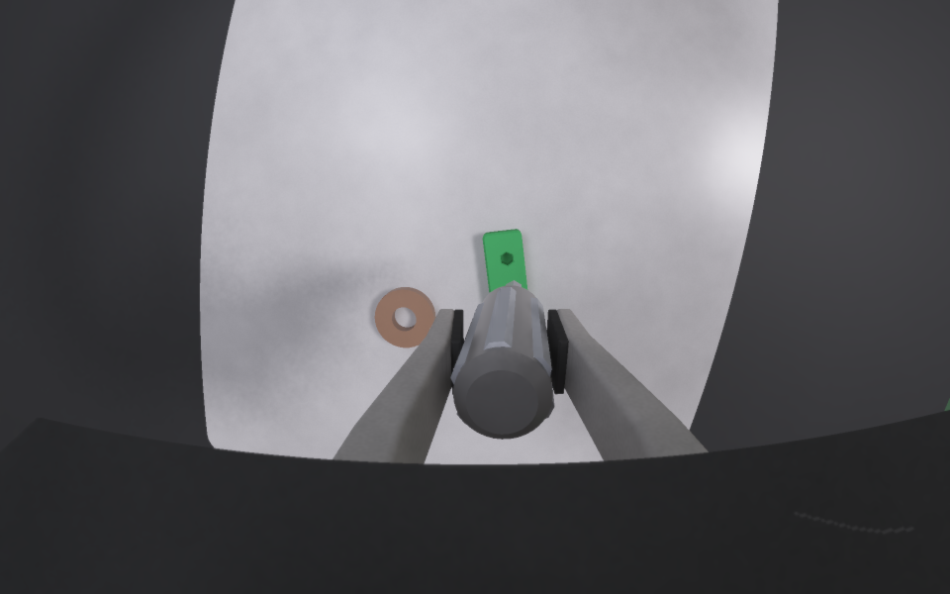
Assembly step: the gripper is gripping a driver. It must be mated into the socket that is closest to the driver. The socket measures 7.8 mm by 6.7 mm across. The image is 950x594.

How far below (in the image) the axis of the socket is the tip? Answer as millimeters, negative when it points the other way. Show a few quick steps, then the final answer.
Tip at (513, 288), socket at (506, 259)
Gap along the axis ≈ 86.4 mm
Pushed straight in, it lands at (509, 255)
Its miss has a component of 3.6 px toward the top of the picture
Scale that way ≈ 1.71 px/mm
Offset = 3.6 / 1.71 = 2.1 mm
So: -2.1

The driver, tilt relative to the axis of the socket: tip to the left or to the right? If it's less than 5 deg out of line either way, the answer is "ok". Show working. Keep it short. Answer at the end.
Tip at (513, 288)
50 mm back along its center line: (509, 326)
If it were straight, that would be at (518, 326)
The difference has a component of 8.2 px to the left
At about 3.38 px/mm, that's 8.2 / 3.38 = 2.4 mm
Its tail end leans asin(2.4 / 50) = 3° that way, so its tip points to the right
So: ok

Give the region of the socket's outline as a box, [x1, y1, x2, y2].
[500, 252, 512, 265]

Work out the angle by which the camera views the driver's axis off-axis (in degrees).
13

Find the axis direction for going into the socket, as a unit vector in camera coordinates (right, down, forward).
[0.04, -0.26, 0.97]

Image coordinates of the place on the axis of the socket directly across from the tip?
(509, 293)
